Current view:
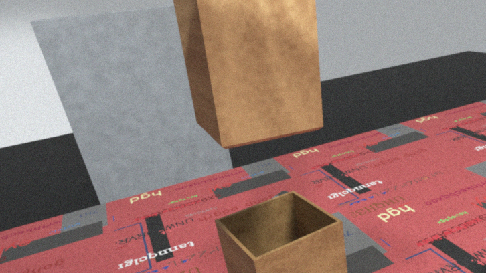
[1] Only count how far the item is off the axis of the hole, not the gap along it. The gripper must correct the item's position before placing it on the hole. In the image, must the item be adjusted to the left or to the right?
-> To the right
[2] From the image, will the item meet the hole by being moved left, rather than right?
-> No
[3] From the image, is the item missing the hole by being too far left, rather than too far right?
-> Yes
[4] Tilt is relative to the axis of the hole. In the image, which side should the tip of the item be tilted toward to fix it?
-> Right
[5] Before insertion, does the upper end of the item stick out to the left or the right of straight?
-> right
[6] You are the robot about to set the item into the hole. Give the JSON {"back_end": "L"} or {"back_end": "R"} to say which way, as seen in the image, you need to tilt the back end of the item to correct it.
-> {"back_end": "L"}
